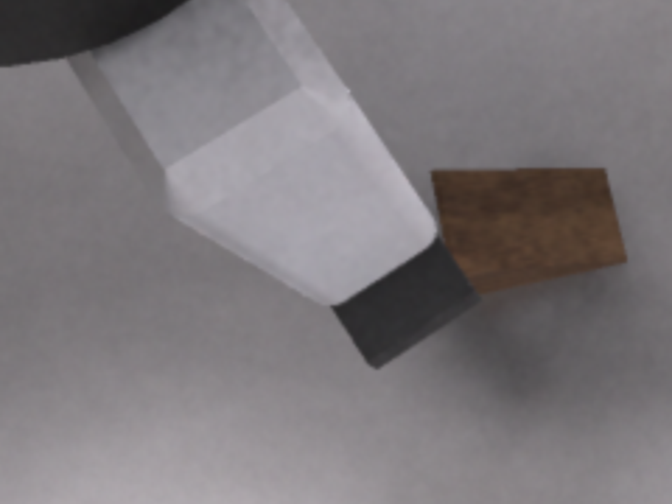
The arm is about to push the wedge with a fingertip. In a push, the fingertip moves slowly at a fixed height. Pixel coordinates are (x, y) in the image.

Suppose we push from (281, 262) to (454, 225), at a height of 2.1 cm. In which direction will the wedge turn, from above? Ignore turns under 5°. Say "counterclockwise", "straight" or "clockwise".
straight
